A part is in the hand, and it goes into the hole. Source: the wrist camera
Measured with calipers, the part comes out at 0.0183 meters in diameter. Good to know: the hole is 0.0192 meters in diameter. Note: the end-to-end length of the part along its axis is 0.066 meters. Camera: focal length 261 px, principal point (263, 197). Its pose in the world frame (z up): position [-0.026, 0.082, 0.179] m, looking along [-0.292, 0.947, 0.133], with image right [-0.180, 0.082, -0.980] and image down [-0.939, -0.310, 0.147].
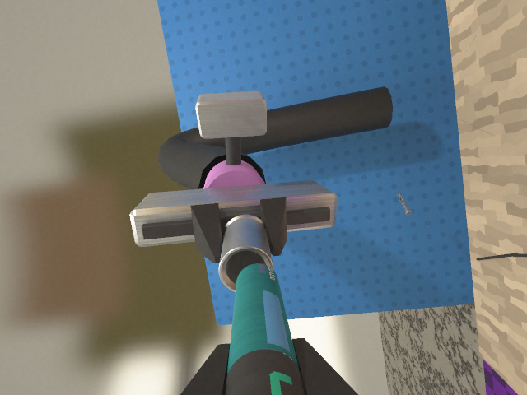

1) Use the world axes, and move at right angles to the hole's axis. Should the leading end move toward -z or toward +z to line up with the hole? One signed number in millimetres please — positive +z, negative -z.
5
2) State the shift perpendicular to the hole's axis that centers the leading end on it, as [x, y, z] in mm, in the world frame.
[1.4, -0.7, 4.6]
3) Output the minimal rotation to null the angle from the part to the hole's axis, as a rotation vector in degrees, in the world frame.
[0, 1, -7]
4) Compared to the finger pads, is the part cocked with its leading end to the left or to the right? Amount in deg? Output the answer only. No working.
Left, 0.5°
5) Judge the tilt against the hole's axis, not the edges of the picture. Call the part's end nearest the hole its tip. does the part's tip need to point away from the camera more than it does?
no
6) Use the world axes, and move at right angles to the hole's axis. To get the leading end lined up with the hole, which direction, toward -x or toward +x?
+x
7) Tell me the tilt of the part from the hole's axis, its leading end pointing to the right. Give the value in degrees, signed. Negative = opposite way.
0.7
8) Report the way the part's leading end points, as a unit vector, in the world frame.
[-0.13, 0.98, 0.16]
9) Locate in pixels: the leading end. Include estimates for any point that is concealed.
(257, 282)
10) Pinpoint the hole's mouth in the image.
(246, 271)
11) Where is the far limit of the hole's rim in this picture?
(247, 288)
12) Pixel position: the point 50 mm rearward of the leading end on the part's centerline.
(263, 379)
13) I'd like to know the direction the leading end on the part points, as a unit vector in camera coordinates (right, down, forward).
[-0.05, -0.16, 0.99]
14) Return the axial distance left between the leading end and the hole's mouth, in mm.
9 mm
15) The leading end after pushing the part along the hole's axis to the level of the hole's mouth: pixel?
(256, 271)
